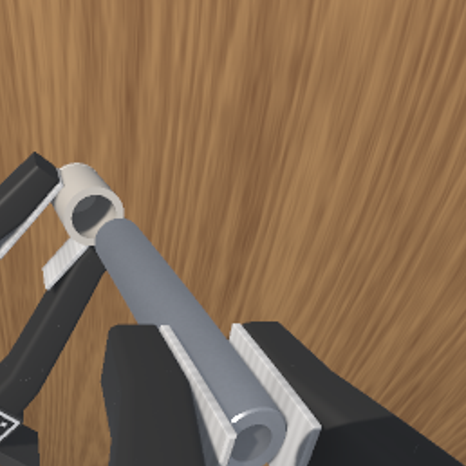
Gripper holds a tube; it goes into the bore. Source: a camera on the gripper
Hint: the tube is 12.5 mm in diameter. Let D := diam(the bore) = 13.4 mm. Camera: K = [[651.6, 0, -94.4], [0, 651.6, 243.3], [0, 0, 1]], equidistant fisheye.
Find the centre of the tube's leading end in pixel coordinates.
x=118, y=241
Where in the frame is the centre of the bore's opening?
x=94, y=216
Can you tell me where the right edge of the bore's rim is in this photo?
x=116, y=217
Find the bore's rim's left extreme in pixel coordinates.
x=71, y=216
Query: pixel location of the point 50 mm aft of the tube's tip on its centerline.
x=183, y=337
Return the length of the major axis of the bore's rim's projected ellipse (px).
46 px
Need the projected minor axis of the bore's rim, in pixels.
42 px
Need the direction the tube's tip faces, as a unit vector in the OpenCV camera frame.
[0.04, -0.36, 0.93]
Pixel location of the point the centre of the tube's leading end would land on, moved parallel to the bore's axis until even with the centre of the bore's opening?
x=96, y=211
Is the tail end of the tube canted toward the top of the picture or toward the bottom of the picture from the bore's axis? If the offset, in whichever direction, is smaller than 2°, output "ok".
ok
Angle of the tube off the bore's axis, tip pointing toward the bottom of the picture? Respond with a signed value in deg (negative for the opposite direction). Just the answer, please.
0.9
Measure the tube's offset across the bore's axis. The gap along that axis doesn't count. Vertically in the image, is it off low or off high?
High
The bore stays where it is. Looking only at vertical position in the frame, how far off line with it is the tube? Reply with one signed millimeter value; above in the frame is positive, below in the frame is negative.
+1.7 mm
